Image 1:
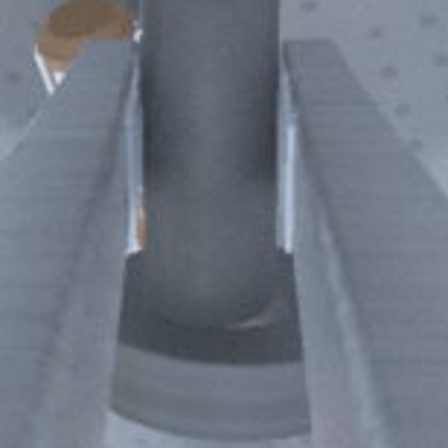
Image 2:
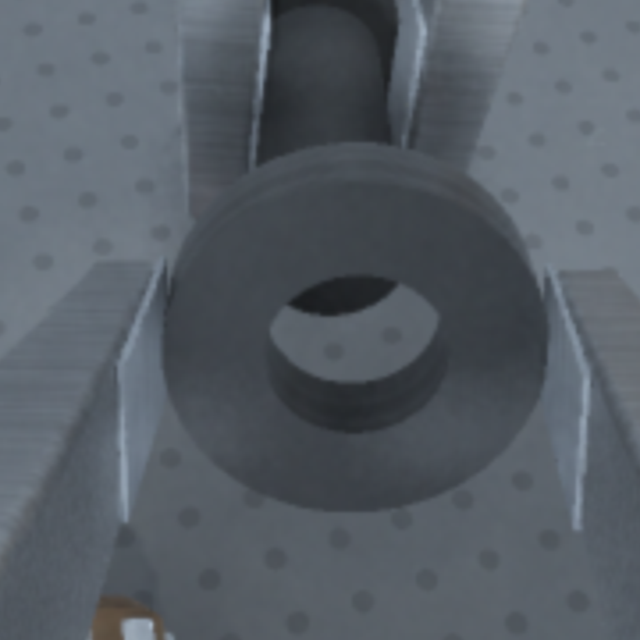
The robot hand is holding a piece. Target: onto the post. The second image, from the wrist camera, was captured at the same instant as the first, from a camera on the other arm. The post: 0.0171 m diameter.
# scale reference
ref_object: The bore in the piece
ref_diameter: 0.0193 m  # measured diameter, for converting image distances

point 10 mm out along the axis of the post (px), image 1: (210, 358)
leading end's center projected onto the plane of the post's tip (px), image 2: (351, 289)
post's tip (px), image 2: (332, 255)
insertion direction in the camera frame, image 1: [0.00, -0.96, -0.26]

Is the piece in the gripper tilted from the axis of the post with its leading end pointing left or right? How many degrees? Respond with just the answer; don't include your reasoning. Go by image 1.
right, 2°

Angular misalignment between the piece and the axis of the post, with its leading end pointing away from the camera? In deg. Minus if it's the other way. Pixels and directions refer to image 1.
+7

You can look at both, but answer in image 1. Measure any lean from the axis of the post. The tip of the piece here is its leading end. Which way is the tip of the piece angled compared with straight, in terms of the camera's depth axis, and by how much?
Away from the camera, 7°
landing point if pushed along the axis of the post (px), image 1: (229, 273)
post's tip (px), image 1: (210, 291)
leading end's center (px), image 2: (353, 308)
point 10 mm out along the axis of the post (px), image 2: (337, 312)
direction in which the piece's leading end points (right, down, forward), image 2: [-0.04, -0.42, 0.91]

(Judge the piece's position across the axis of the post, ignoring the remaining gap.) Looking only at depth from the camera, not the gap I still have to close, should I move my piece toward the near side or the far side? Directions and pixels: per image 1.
Toward the near side.
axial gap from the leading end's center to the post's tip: 3.4 mm
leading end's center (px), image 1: (229, 295)
